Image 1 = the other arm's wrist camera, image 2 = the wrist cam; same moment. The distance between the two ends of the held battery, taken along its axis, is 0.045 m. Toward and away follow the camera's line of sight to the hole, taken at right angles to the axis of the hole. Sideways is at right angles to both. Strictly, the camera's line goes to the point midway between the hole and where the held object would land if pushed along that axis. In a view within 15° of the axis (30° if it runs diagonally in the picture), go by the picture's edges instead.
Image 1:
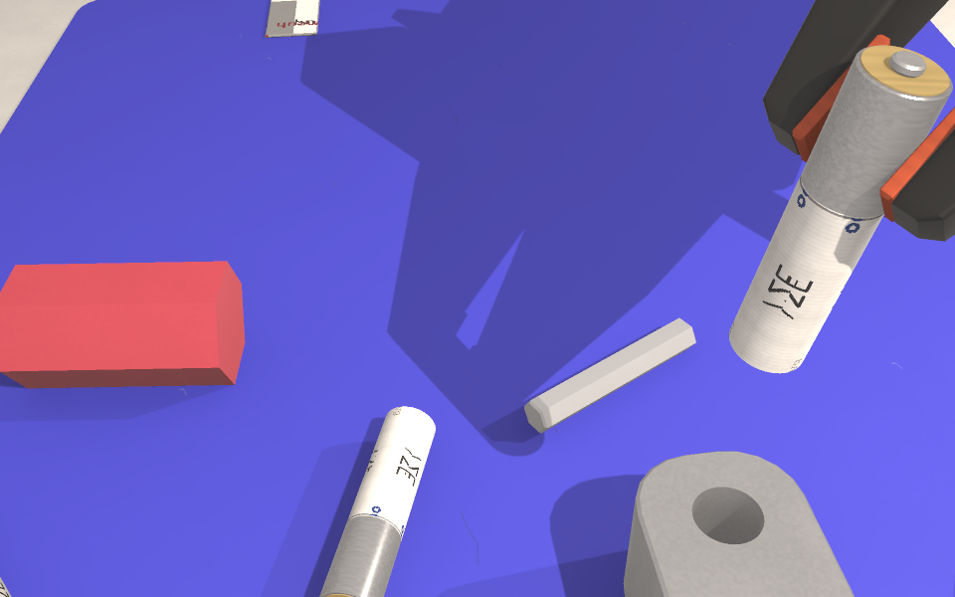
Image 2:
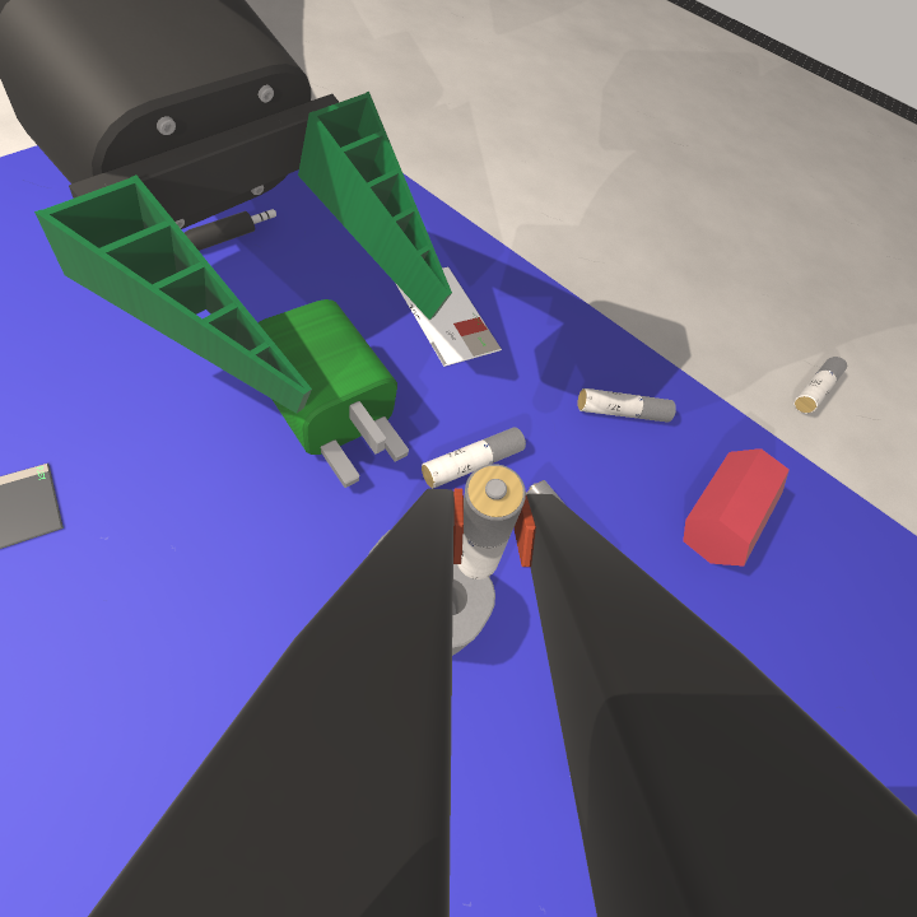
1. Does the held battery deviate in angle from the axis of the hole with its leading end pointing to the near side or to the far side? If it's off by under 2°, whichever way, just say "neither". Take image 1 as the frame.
neither

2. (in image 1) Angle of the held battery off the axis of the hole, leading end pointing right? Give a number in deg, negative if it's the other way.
-9.6

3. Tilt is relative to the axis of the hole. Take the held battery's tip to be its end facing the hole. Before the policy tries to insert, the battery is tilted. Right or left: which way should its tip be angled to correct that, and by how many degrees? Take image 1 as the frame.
Right, 9.6 degrees

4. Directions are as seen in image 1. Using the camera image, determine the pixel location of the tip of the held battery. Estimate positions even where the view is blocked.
(765, 346)

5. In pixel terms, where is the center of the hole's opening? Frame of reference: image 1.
(728, 514)

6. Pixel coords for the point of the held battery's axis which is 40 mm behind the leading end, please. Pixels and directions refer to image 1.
(889, 100)

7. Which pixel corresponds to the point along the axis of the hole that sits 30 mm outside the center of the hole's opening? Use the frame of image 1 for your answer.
(759, 382)

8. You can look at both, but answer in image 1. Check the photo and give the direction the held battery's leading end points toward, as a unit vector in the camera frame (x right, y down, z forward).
[-0.14, 0.70, 0.70]

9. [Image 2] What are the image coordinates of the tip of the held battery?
(477, 558)

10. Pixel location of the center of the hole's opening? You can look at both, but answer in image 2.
(449, 596)

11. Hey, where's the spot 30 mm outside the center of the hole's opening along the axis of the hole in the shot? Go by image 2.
(470, 567)

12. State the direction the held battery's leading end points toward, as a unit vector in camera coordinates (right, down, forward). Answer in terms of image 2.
[-0.04, 0.44, 0.90]

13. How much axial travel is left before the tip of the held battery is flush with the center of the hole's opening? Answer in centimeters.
3.70 cm

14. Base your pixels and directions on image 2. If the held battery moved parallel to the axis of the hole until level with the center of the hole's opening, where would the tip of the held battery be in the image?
(450, 595)

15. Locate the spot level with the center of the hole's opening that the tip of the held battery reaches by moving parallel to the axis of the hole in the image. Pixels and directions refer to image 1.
(725, 514)
